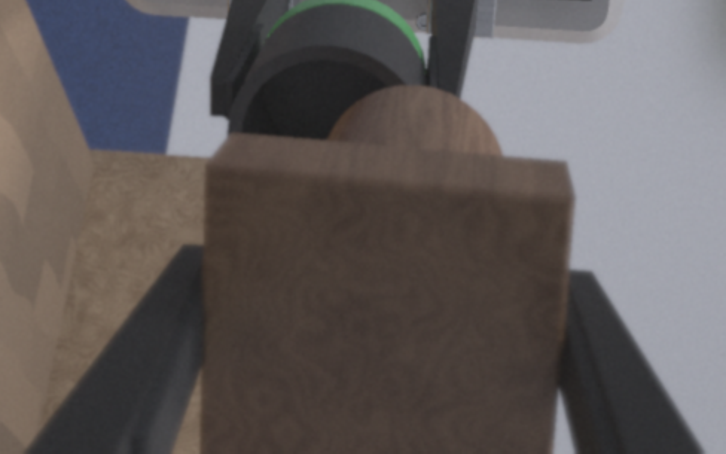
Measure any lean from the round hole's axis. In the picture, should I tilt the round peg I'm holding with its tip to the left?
Yes

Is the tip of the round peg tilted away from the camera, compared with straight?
Yes

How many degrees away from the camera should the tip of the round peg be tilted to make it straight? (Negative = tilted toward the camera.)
-4°

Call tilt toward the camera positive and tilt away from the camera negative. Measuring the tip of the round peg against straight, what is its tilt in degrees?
-4°

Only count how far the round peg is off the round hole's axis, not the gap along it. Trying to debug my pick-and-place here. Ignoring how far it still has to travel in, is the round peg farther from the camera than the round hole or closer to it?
Closer

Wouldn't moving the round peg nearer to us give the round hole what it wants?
No

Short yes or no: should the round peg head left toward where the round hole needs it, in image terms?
Yes

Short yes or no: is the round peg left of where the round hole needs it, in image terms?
No
